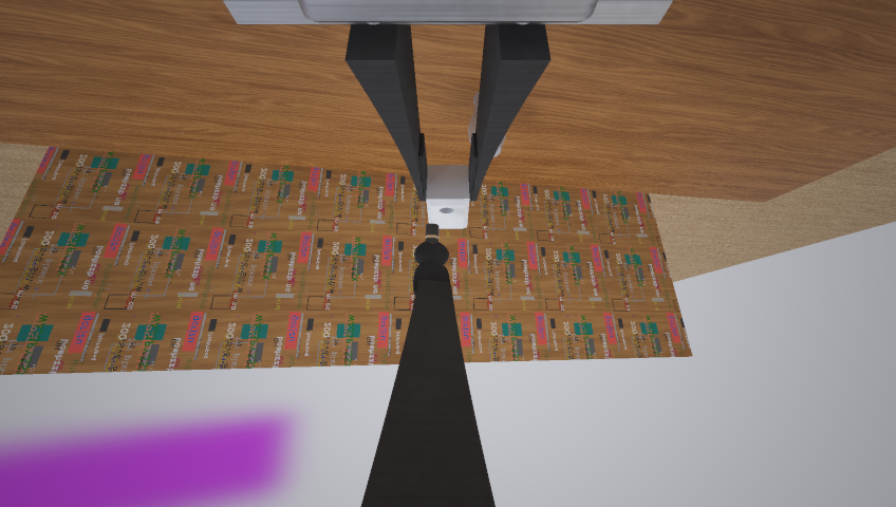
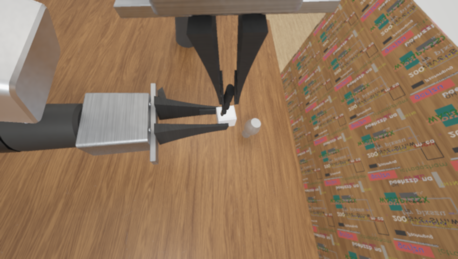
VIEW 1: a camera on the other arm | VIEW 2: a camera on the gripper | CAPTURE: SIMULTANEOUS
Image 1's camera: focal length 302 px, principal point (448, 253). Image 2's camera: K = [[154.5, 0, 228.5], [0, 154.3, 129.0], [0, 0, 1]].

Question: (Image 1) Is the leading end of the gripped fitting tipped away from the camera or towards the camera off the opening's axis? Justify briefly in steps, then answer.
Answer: If it were straight, the gripped fitting would be seen about 56° from end-on
It's seen about 62° from end-on
Its back end leans 62 - 56 = 6° away from the camera, so its leading end points towards the camera
=> Towards
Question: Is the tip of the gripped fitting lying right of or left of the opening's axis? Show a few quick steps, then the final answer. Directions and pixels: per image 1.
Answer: Leading end at (432, 225), opening at (446, 210)
Gap along the axis ≈ 10.1 mm
Pushed straight in, it lands at (432, 208)
Its miss has a component of 13.9 px left
Scale that way ≈ 2.03 px/mm
Offset = 13.9 / 2.03 = 6.8 mm
=> Left
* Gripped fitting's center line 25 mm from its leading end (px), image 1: (431, 275)
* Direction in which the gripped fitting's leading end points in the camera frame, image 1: [0.00, -0.93, 0.38]
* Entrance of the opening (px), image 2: (222, 113)
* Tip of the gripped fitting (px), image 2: (221, 114)
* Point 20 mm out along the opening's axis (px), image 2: (223, 105)
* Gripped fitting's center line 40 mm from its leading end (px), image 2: (228, 95)
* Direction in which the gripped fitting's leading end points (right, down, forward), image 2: [-0.21, 0.39, 0.90]
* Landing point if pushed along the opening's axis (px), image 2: (221, 117)
